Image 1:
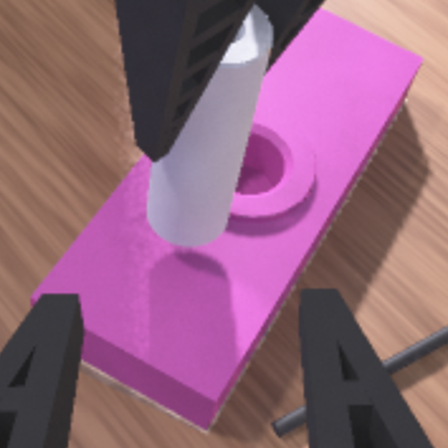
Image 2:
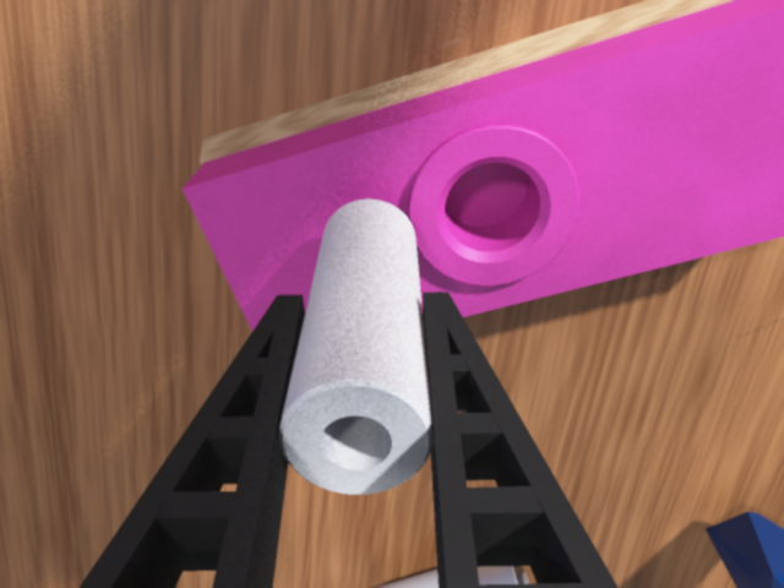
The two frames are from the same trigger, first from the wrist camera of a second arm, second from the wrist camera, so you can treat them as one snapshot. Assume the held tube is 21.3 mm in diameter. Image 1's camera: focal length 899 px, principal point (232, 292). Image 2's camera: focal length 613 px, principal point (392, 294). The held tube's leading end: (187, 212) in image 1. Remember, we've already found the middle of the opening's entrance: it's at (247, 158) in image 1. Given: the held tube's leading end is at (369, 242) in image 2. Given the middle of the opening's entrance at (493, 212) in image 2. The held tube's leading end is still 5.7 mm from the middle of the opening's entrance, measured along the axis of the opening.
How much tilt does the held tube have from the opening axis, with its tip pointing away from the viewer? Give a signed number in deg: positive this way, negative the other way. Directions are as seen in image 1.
0
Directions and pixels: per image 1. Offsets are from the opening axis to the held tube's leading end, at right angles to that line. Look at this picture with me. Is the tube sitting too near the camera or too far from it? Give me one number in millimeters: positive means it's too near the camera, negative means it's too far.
+27 mm
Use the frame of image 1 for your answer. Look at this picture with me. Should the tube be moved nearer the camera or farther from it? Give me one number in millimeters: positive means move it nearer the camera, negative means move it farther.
-27 mm
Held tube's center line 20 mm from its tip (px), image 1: (196, 164)
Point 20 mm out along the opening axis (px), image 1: (259, 110)
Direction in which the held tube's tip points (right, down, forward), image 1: [-0.14, 0.49, 0.86]
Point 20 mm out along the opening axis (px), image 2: (507, 249)
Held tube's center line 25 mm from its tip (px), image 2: (365, 298)
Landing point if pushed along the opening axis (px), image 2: (370, 232)
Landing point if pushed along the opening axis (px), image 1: (185, 224)
